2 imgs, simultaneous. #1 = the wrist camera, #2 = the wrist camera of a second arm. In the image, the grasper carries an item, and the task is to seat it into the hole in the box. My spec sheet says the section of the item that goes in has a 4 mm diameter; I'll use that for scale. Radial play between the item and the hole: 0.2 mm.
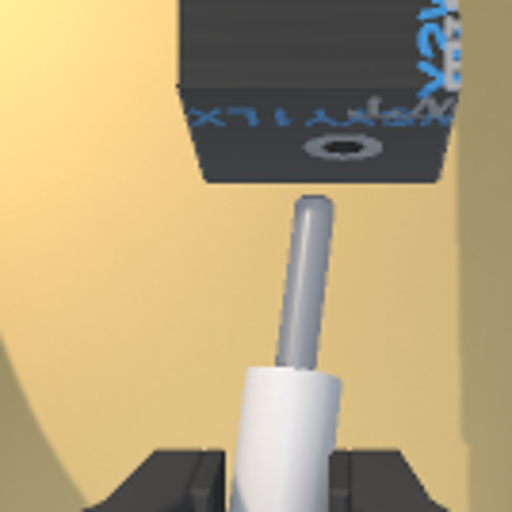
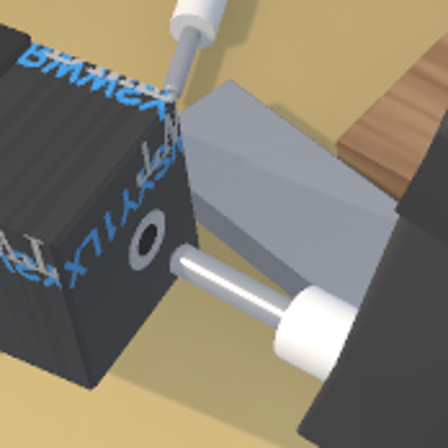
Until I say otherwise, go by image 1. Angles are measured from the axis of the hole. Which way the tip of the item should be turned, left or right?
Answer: It should be turned to the left.

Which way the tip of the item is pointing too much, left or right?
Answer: It points too much to the right.

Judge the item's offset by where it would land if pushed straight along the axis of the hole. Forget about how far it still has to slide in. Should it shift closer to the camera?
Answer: No
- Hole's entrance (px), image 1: (343, 147)
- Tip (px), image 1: (316, 198)
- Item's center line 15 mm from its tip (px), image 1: (298, 345)
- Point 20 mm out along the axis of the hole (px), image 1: (343, 339)
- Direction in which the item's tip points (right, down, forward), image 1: [0.11, -0.97, 0.21]
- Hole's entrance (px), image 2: (147, 239)
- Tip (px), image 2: (176, 256)
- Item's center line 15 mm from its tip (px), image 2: (277, 310)
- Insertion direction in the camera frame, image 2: [-0.91, -0.35, 0.23]
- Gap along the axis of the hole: 6.3 mm
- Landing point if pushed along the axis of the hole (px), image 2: (131, 238)
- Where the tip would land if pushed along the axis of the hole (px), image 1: (316, 137)
